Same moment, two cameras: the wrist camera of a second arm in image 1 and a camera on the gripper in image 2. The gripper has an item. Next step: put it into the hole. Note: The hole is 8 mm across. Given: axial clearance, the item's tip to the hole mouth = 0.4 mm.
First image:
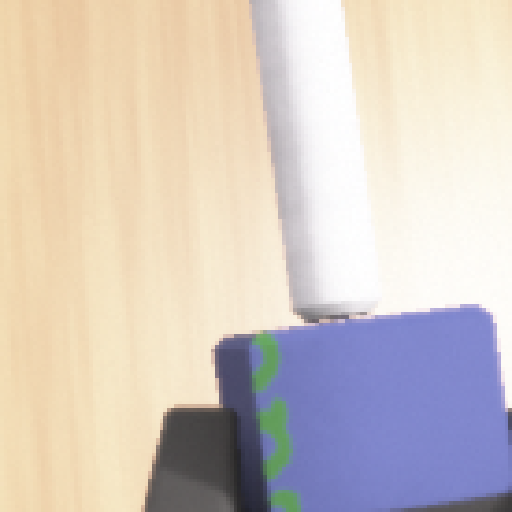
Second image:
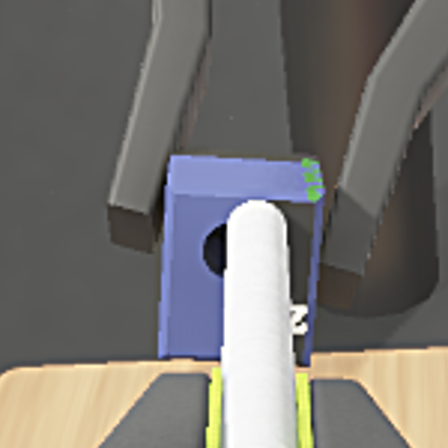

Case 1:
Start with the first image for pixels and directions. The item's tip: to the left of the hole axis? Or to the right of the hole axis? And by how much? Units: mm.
Left, 2.1 mm
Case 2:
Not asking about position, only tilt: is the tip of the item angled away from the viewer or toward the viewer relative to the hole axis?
Toward
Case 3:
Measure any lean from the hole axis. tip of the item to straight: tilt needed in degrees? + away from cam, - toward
+4°
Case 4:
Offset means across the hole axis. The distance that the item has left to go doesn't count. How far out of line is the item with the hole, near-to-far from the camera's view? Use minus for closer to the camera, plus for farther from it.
-4.3 mm
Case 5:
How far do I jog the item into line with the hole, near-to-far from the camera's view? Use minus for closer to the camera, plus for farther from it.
+4.3 mm
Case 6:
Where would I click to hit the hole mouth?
(363, 317)
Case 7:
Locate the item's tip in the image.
(338, 317)
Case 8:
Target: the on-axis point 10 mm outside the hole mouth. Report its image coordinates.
(348, 202)
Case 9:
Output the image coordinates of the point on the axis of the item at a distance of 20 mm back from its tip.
(306, 81)
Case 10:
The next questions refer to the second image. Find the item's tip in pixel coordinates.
(257, 225)
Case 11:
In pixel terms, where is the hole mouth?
(232, 251)
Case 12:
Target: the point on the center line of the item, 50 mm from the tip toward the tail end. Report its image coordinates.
(258, 399)
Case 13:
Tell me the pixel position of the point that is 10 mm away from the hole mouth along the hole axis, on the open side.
(232, 275)
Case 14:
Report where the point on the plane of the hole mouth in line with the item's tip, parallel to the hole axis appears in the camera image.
(257, 225)
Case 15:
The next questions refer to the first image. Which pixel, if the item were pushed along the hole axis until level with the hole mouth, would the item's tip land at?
(339, 321)
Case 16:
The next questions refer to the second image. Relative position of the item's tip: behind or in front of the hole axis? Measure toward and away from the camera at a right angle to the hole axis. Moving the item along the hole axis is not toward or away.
In front
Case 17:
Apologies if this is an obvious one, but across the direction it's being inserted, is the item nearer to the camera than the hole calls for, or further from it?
nearer
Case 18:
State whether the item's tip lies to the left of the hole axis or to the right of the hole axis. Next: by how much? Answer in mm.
Right, 3.3 mm
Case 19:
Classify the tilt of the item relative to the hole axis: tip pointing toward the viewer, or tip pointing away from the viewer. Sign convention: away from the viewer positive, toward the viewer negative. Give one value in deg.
-4
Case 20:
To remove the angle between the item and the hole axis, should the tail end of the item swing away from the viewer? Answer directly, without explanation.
No
